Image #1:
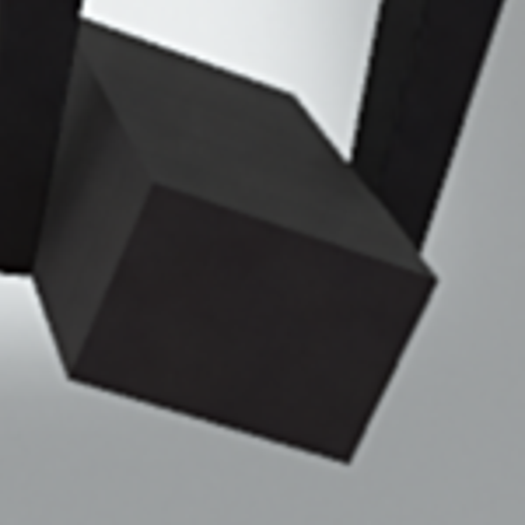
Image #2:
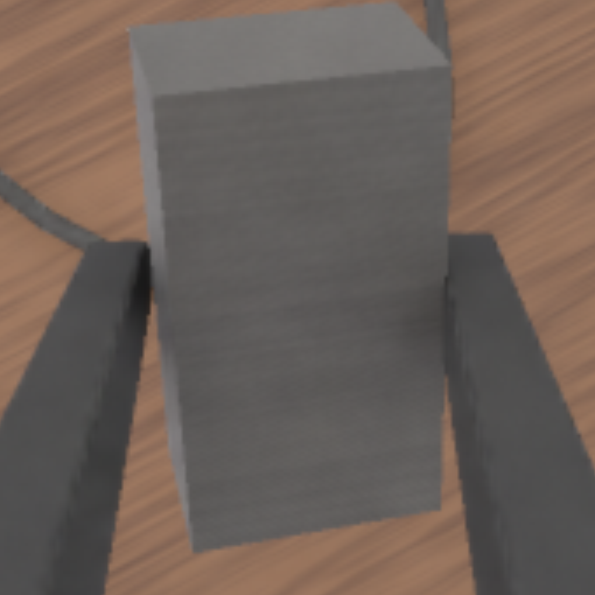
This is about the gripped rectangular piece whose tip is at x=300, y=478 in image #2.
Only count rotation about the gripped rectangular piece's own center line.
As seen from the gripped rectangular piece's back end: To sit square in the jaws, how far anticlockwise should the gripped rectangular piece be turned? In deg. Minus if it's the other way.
-13
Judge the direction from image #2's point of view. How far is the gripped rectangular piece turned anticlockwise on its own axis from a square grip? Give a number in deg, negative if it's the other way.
13
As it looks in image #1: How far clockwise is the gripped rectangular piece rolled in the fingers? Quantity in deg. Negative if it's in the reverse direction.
13
